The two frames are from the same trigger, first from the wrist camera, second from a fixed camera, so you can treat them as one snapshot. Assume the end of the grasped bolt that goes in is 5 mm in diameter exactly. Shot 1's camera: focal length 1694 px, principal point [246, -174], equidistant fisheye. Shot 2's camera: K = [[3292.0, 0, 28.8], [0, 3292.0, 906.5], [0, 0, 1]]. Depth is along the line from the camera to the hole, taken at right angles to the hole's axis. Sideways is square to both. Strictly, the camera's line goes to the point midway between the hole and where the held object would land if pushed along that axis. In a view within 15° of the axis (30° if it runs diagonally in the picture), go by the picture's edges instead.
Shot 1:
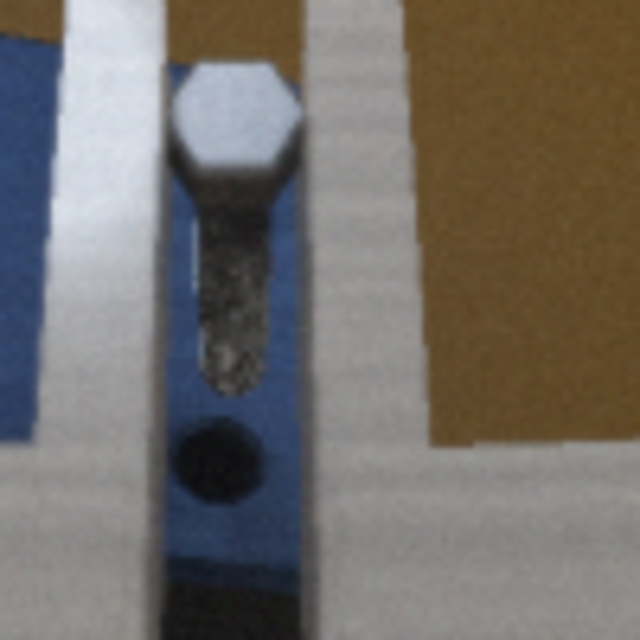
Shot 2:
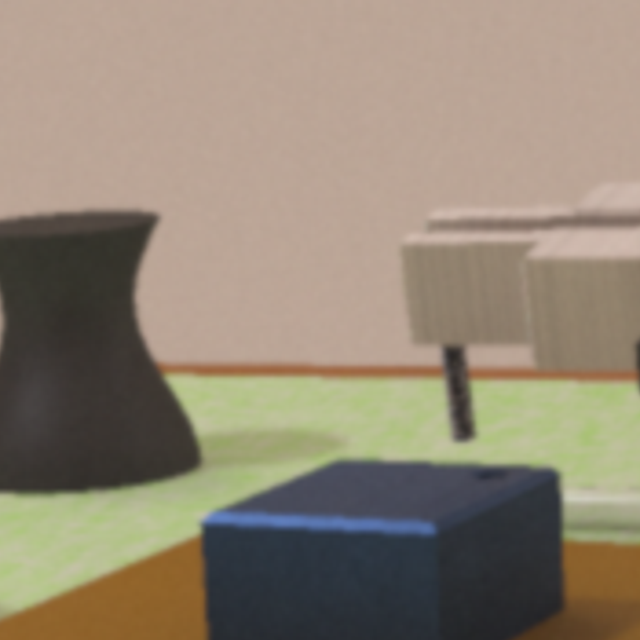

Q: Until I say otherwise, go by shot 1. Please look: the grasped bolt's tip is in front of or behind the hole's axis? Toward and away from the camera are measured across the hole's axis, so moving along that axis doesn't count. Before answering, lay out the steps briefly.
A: Shot 1: bottom at [233, 368], hole at [218, 460]
Shot 2: bottom at [463, 438], hole at [489, 474]
Let g be the gap along the axis, d the offset away from shot 1's camera, and s the offset to the right in shot 1
s ≈ -2.3 mm
In shot 1 it looks 6.6 mm out along the axis: 0.4 g + 0.92 d + 0.02 s = 6.6
In shot 2 it looks 6.9 mm out along the axis: 0.98 g + 0.14 d + 0.13 s = 6.9
Solving: g = 6.7 mm, d = 4.3 mm
Answer: Behind
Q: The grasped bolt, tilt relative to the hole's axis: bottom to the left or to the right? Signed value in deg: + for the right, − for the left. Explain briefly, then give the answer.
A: Bottom at [233, 368]
30 mm back along its center line: [234, 157]
If it were straight, that would be at [334, 165]
The difference has a component of 92.6 px to the left
At about 16.81 px/mm, that's 92.6 / 16.81 = 5.5 mm
Its rear end leans asin(5.5 / 30) = 11° that way, so its bottom points to the right
Answer: 11
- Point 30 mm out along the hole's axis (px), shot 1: [313, 288]
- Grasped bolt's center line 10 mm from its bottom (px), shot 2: [457, 387]
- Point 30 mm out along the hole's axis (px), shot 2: [484, 312]
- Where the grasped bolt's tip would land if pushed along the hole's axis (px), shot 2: [464, 473]
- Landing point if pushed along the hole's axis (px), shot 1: [215, 403]
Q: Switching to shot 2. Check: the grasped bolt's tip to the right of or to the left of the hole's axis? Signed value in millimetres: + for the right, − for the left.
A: -4.5
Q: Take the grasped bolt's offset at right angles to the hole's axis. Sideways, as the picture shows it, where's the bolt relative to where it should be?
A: Too far left
